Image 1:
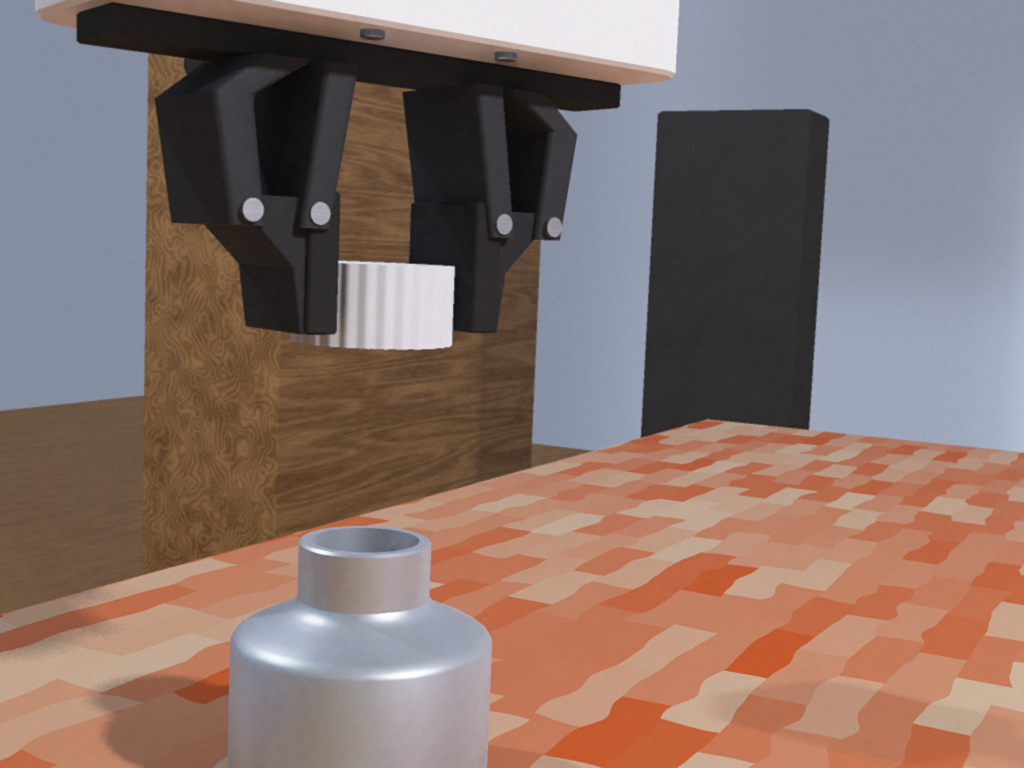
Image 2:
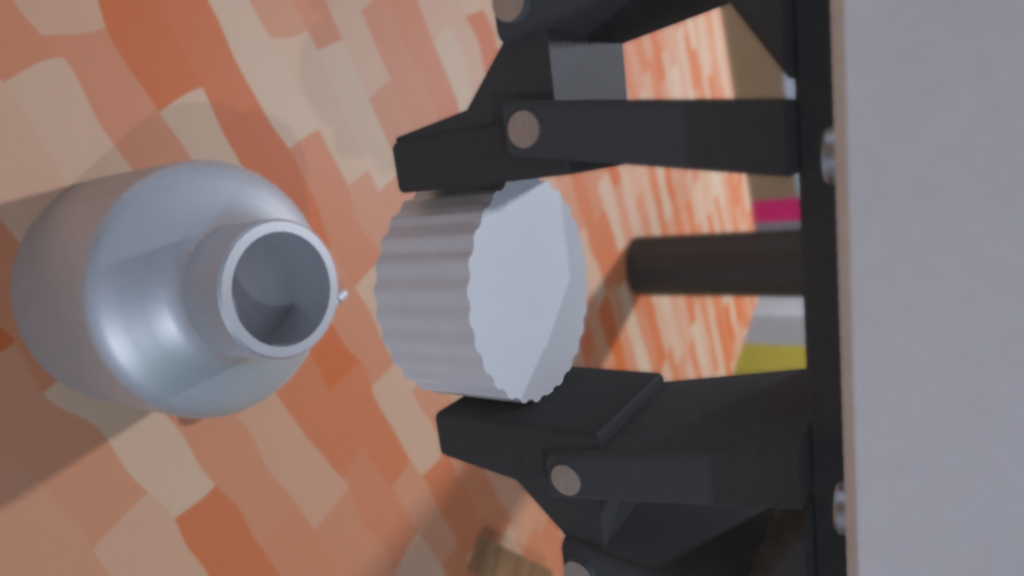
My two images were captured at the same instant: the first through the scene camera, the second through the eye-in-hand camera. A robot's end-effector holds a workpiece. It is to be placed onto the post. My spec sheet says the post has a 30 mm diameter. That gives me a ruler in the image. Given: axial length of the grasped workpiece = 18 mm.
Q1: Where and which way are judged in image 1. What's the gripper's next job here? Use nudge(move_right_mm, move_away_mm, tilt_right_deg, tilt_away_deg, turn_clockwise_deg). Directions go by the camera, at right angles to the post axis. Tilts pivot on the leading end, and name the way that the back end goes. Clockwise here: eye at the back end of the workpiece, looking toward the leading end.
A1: nudge(-0.1, -0.1, 0, 0, 0)
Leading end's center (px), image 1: [371, 342]
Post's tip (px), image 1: [365, 539]
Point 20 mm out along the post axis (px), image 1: [368, 452]
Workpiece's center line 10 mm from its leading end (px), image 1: [373, 297]
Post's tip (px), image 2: [284, 289]
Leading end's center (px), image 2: [449, 288]
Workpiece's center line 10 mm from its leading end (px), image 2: [496, 288]
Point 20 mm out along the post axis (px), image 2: [349, 289]
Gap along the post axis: 45 mm
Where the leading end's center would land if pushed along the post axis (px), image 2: [284, 288]
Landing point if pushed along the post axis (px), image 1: [365, 539]
